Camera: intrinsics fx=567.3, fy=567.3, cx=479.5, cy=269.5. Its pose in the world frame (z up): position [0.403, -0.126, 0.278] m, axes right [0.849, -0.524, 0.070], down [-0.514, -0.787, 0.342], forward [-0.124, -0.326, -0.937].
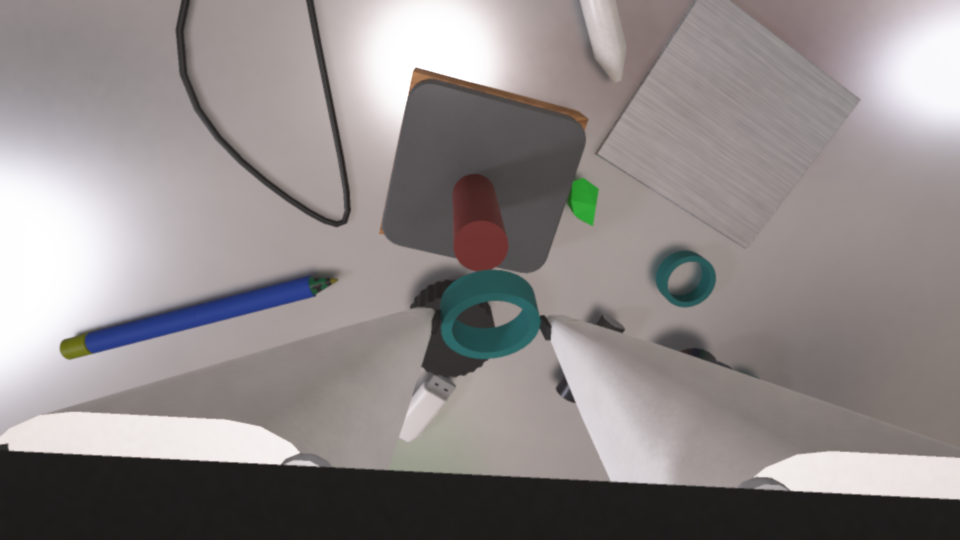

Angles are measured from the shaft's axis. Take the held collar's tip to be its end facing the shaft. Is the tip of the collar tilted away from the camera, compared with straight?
No
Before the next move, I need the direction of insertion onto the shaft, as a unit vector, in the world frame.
[0.06, 0.06, -1.00]
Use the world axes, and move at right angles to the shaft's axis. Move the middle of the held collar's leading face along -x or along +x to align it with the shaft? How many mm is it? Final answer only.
+x, 3.6 mm
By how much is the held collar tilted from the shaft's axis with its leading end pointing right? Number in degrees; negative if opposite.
0
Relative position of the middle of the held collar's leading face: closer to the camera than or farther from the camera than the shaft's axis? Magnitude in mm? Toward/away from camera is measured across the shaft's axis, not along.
Farther, 8.3 mm
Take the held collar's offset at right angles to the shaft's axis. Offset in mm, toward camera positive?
-8.3 mm
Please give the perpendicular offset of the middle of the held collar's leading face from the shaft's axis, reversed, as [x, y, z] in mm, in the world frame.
[3.6, 7.5, 0.6]
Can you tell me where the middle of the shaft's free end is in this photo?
[480, 246]
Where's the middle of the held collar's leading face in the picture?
[487, 303]
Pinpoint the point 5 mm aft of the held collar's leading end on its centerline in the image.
[489, 316]
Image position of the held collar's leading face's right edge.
[535, 297]
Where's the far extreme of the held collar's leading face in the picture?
[491, 334]
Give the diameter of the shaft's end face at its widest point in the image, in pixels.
55 px
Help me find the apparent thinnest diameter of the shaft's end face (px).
50 px
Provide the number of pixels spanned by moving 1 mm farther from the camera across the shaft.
2.8
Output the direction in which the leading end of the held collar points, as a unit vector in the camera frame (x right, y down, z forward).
[-0.09, -0.69, 0.72]
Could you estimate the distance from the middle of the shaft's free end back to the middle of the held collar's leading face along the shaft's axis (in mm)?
25.1 mm
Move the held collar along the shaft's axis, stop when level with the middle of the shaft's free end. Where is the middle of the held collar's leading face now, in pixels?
[483, 269]
